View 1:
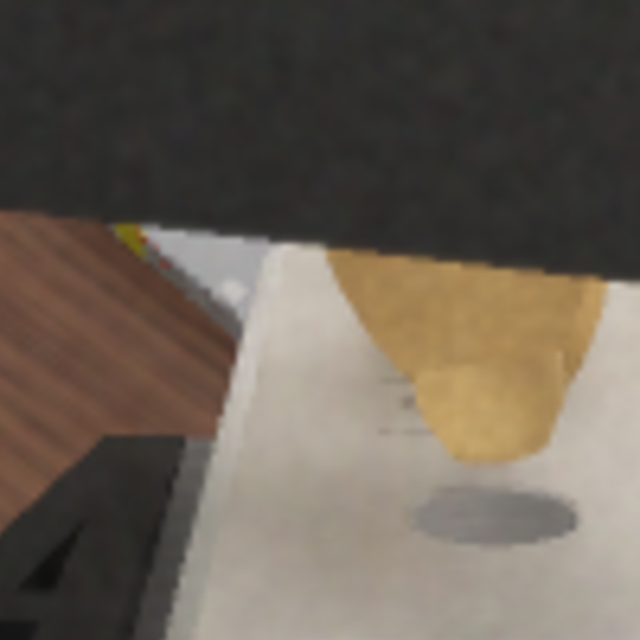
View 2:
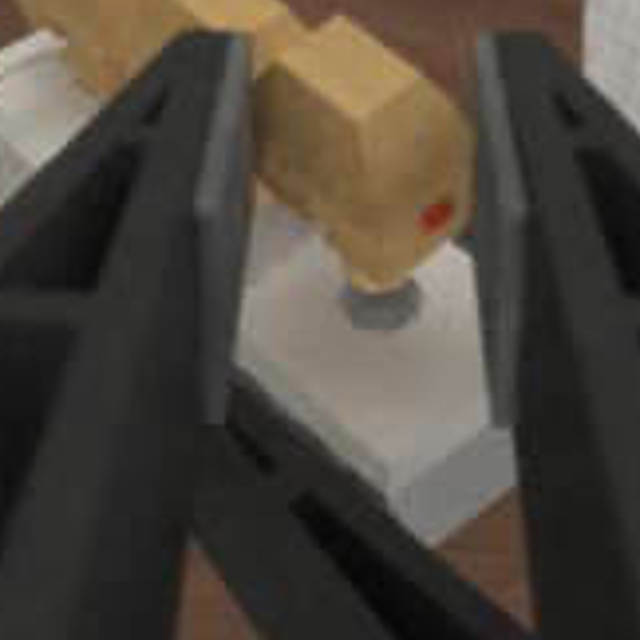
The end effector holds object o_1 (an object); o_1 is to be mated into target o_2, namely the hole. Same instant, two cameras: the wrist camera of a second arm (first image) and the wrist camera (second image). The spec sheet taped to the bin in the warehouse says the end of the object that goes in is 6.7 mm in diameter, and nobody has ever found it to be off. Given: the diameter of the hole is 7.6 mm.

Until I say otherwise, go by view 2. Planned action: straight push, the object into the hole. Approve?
No. Swing the object's rear end 5.8° to the right and 6.4° further from the camera, pivoting on its tip. Then guide it straight in.
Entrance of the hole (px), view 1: [494, 513]
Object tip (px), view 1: [500, 446]
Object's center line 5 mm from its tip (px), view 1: [483, 341]
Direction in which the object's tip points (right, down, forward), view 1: [0.15, 0.95, 0.28]
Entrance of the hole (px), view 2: [379, 298]
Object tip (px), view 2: [380, 273]
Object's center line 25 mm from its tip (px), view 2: [352, 94]
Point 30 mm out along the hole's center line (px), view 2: [384, 54]
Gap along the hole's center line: 3.1 mm
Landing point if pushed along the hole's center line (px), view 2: [379, 295]
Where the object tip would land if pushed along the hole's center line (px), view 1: [499, 511]

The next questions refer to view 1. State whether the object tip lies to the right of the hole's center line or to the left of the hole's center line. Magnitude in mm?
Right, 0.2 mm
